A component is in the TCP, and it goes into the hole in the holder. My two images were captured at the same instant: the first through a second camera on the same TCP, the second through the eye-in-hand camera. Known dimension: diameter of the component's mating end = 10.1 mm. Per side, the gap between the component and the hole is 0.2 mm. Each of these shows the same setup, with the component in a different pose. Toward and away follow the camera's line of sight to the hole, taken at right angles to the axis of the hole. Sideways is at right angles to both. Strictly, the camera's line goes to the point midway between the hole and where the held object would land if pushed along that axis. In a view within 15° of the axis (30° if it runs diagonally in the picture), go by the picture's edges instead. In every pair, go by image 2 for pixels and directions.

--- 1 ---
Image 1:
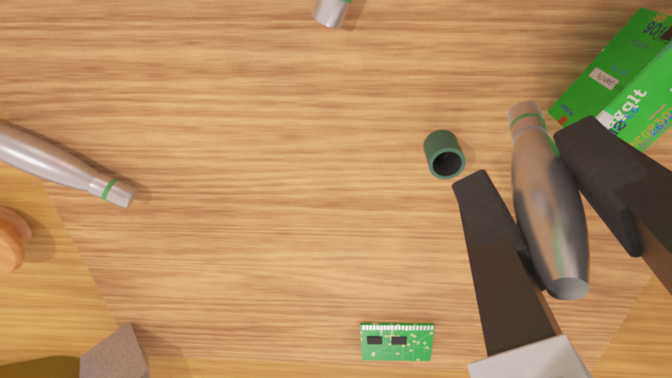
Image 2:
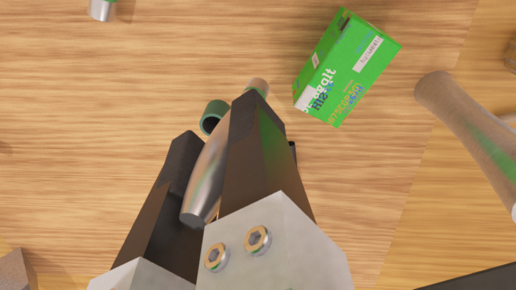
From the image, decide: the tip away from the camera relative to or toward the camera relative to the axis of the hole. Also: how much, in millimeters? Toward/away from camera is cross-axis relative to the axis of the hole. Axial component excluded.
Toward, 26.0 mm
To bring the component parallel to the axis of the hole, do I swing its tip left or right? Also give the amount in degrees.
Left, 8°
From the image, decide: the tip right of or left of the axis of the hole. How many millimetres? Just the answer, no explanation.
Right, 15.0 mm
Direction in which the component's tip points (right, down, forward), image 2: [0.24, -0.63, 0.74]

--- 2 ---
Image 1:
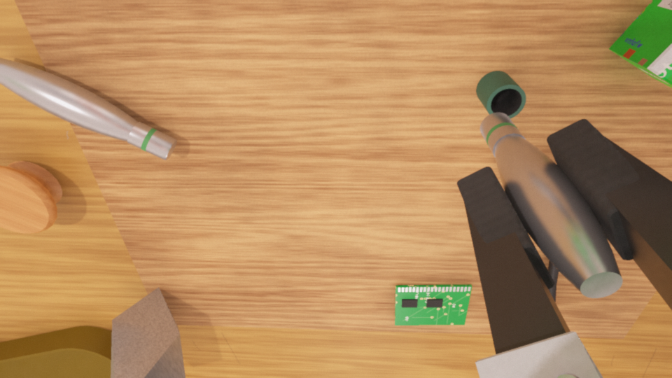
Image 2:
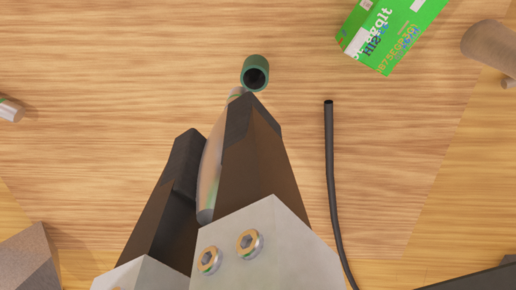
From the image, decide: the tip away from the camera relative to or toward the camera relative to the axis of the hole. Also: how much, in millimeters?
Away, 5.3 mm
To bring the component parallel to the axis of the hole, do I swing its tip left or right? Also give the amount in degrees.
0°
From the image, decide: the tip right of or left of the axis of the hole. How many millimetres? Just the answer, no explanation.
Left, 4.8 mm
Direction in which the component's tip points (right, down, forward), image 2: [0.05, -0.57, 0.82]

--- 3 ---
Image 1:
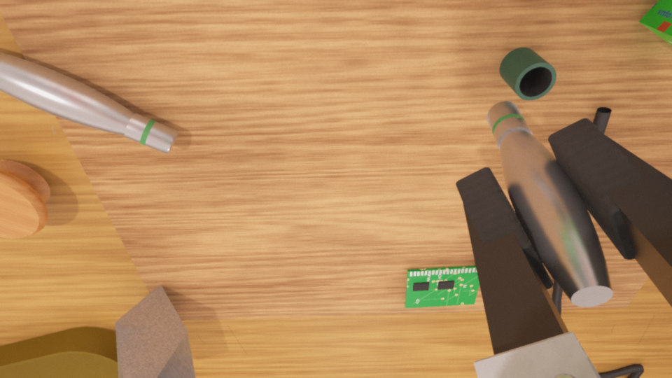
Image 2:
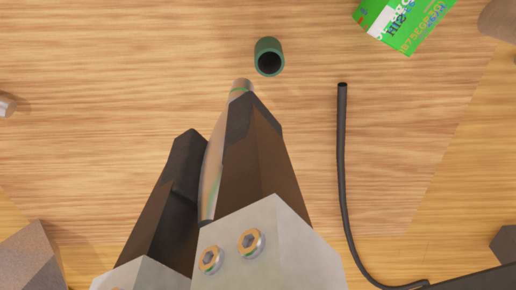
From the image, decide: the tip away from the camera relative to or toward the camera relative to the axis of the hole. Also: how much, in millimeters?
Away, 7.8 mm
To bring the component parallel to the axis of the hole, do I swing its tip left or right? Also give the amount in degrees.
Left, 5°
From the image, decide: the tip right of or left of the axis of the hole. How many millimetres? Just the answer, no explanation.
Left, 11.9 mm
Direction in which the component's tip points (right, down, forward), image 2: [0.07, -0.66, 0.75]

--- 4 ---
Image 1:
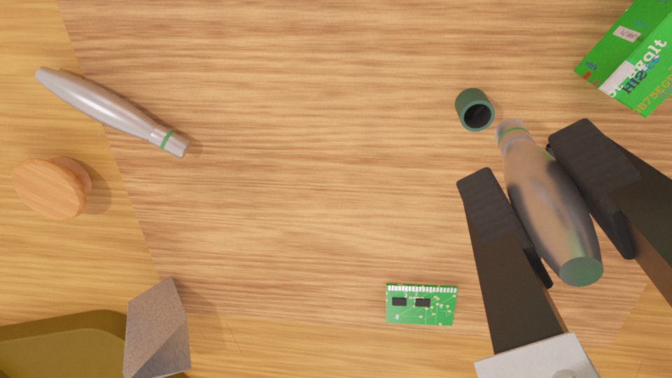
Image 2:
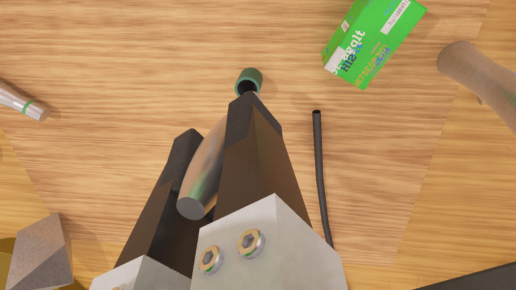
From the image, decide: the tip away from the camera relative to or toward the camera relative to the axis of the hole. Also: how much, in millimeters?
Toward, 5.5 mm
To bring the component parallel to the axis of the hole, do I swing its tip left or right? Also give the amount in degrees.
Left, 5°
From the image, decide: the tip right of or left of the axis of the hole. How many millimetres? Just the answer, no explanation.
Right, 4.0 mm
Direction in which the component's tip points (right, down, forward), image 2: [0.19, -0.50, 0.85]

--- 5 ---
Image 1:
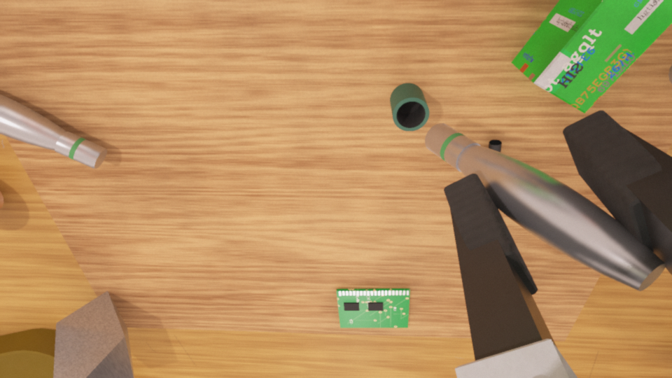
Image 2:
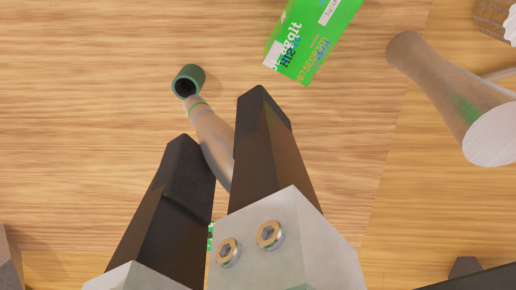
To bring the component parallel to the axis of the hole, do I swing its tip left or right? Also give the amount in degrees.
Right, 24°
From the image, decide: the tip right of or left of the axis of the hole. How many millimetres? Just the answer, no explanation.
Right, 7.0 mm
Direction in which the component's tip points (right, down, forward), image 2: [-0.44, -0.51, 0.74]
